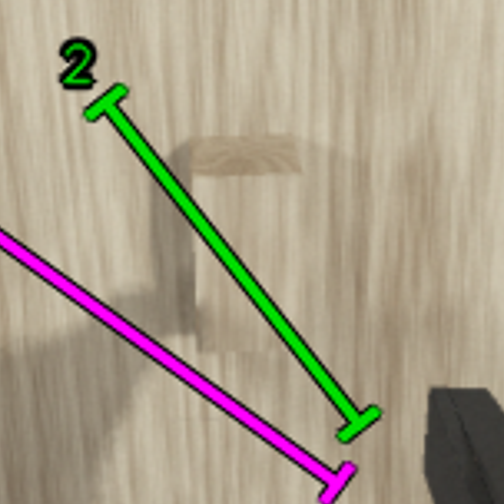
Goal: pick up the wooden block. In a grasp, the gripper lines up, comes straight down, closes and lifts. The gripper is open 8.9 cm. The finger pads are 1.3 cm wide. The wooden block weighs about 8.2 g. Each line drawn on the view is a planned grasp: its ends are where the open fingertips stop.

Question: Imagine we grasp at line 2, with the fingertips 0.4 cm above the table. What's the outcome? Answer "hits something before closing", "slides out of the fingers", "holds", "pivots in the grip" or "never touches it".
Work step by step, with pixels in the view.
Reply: Open fingertips: [105, 102] and [359, 424]
Way in: clear.
The fingers overlap it by 1.4 cm from their tips.
Width at the pads: 3.5 cm
Once gripped, the pads press on it about 10° from head-on.
Weight: about 8.2 g
Center of mass: [245, 241], 0.6 cm horizontally from the middle of where it's gripped
The pads can hold that.
Answer: holds
